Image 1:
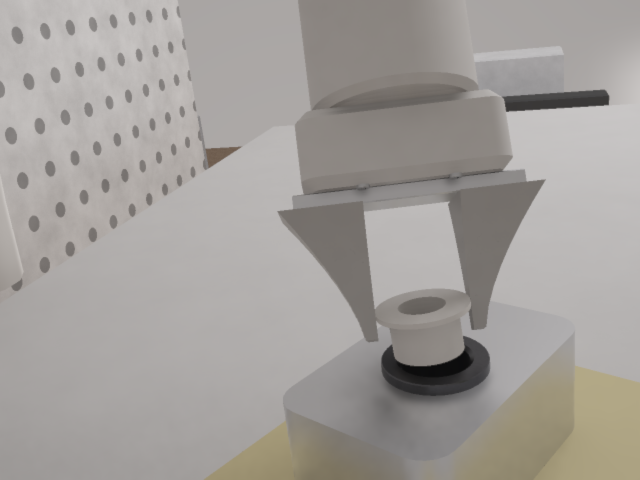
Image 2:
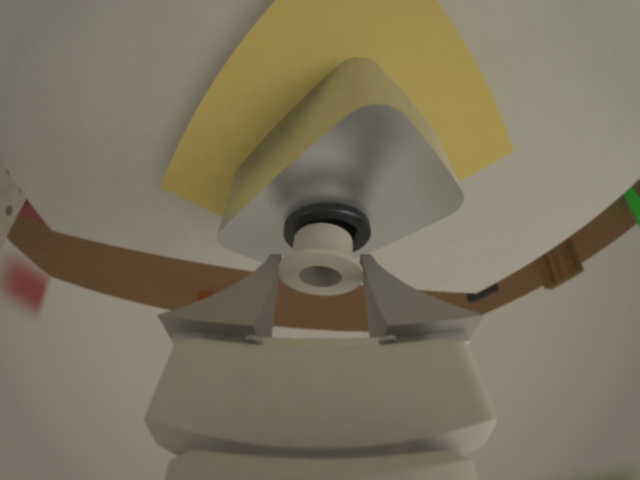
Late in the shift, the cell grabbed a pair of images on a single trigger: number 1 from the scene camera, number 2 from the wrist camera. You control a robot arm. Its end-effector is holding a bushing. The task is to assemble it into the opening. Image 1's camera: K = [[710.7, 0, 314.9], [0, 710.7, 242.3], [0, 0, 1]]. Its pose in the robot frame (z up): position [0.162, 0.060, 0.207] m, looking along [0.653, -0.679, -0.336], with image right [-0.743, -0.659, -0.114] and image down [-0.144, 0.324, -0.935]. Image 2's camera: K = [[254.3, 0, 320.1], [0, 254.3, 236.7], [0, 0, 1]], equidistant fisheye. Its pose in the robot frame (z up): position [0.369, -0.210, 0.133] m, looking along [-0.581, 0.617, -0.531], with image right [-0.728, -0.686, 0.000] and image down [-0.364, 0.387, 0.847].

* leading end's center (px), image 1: [429, 350]
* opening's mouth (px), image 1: [434, 357]
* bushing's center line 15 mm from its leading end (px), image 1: [423, 313]
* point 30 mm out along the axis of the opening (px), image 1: [429, 284]
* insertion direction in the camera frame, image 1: [0.11, 0.94, 0.34]
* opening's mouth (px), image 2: [327, 237]
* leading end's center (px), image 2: [323, 242]
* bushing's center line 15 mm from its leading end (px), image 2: [320, 270]
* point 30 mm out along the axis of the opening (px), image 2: [328, 299]
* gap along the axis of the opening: 2.9 mm
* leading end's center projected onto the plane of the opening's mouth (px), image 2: [323, 236]
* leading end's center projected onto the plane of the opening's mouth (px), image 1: [429, 357]

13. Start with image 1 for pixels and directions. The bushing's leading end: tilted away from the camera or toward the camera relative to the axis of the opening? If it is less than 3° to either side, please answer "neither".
toward

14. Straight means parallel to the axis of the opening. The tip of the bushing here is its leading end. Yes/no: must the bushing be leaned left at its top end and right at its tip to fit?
no

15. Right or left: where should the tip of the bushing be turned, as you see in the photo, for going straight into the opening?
left
